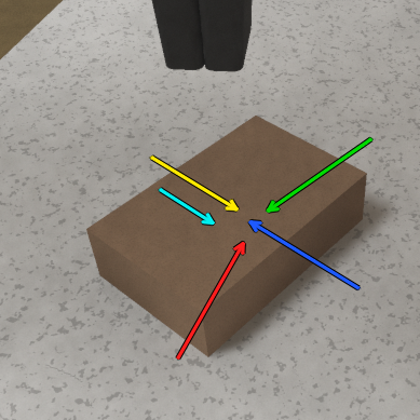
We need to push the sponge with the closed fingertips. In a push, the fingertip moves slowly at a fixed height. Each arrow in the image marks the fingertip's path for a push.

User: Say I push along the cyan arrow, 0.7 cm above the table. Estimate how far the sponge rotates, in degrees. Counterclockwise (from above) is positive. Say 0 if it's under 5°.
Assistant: 0
